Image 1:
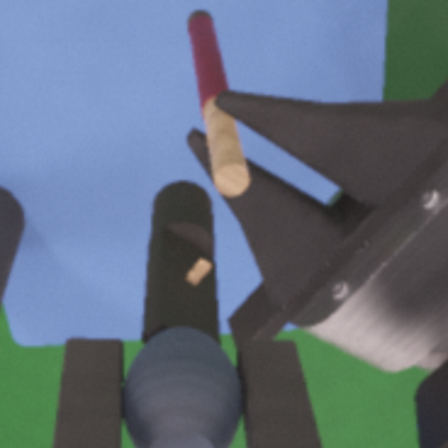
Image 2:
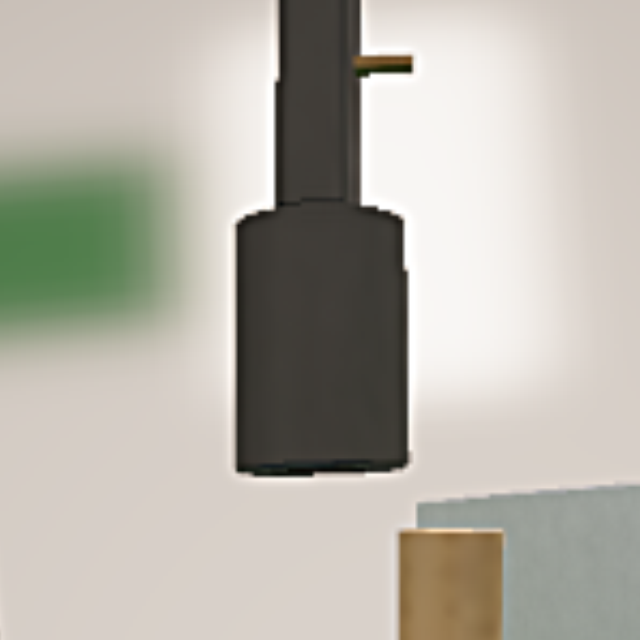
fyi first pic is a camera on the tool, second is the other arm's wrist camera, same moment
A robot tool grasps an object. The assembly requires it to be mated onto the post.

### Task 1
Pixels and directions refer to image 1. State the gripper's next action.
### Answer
Tilt the object's tail end 2° right, pivoting on its leading end. Shift the object 12 mm right and 3 mm toward the camera. Then guide it straight on.
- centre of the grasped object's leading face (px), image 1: (182,207)
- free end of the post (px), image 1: (231,180)
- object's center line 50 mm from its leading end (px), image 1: (182,338)
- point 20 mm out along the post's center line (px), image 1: (240,222)
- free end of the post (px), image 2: (450,530)
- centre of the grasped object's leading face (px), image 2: (322,470)
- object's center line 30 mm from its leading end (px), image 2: (320,112)
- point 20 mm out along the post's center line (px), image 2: (453,260)
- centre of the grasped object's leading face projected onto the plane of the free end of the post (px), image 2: (322,528)
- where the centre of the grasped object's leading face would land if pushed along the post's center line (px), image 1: (181,198)
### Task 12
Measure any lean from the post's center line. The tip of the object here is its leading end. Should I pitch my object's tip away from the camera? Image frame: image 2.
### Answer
Yes.
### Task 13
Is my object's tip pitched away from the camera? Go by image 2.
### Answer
No.
